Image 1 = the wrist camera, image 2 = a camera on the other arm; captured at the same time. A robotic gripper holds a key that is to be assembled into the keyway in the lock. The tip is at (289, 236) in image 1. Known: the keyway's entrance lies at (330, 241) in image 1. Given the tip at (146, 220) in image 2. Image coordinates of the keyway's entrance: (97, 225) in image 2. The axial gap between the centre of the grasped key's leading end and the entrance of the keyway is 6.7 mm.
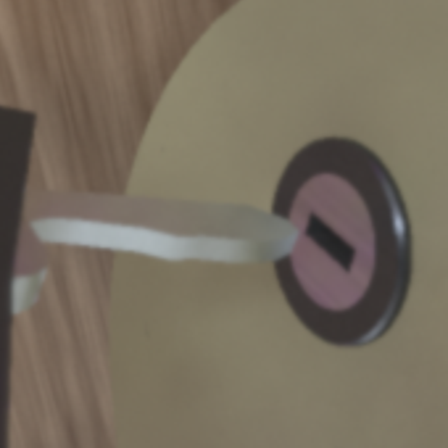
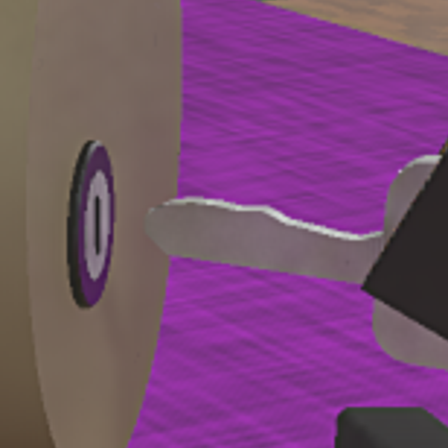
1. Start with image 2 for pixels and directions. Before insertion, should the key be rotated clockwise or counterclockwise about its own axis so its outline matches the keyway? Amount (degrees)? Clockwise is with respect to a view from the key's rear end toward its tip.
0 deg
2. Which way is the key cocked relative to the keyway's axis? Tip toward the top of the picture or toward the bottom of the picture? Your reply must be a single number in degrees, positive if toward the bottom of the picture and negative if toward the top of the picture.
-6
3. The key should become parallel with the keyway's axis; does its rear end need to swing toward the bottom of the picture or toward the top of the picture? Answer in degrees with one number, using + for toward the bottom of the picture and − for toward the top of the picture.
-6
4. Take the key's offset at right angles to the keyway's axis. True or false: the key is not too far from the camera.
True
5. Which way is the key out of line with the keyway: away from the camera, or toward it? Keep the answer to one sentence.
It is out of line toward the camera.
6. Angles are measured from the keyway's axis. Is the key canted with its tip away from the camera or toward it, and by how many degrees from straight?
Tip away from the camera, 4°
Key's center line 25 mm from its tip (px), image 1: (49, 220)
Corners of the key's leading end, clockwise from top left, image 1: (287, 219), (298, 231), (290, 252), (279, 240)
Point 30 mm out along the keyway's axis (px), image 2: (343, 235)
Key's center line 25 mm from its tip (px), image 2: (350, 250)
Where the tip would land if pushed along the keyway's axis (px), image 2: (93, 217)
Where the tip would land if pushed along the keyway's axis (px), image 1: (344, 231)
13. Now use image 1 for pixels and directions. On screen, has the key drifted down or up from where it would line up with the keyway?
Up
